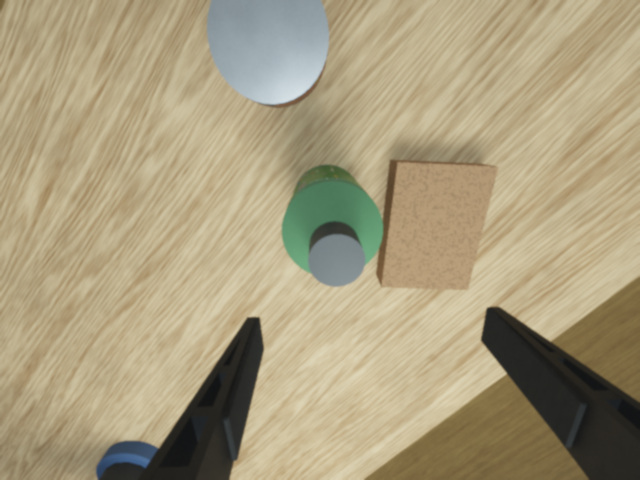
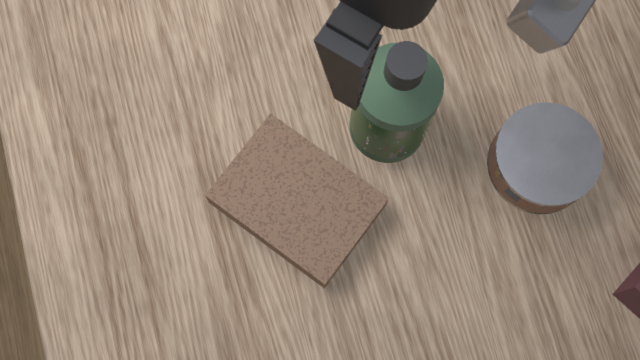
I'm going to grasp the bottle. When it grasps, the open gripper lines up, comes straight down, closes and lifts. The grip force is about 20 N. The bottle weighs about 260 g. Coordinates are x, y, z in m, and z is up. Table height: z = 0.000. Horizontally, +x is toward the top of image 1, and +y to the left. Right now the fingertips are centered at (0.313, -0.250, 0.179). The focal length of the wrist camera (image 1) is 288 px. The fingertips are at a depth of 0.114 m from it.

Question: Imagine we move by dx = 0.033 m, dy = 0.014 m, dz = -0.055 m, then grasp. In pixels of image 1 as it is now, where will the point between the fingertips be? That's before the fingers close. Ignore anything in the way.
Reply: (332, 212)

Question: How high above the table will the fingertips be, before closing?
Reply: 0.124 m

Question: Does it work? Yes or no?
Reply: No

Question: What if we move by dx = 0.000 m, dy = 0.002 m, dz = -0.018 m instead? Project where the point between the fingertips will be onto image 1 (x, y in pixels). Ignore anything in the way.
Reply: (361, 303)

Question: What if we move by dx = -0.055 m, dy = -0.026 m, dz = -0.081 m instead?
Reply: (382, 320)
